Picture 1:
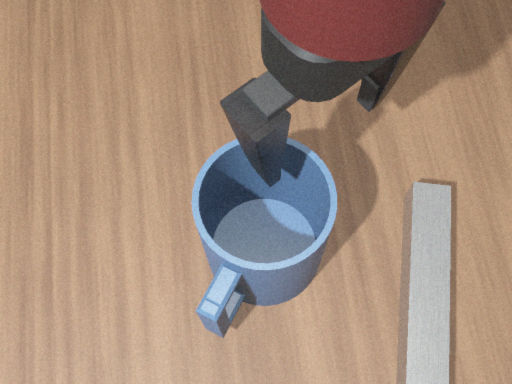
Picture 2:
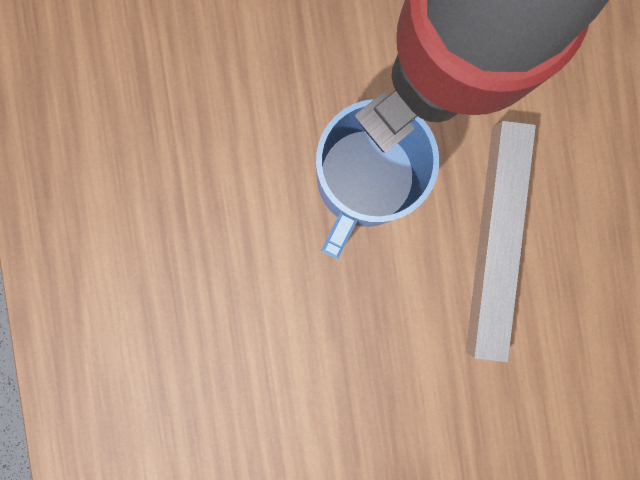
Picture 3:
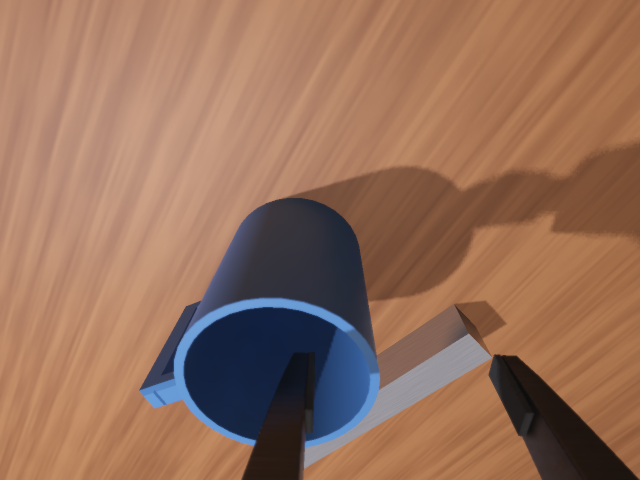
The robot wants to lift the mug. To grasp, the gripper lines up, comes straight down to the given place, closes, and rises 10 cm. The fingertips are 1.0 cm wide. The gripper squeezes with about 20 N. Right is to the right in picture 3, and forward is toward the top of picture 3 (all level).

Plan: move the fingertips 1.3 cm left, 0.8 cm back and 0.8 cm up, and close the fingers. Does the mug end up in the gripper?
No

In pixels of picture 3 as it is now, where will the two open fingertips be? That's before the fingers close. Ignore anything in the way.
(278, 393) and (457, 395)

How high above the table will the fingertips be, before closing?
10.0 cm
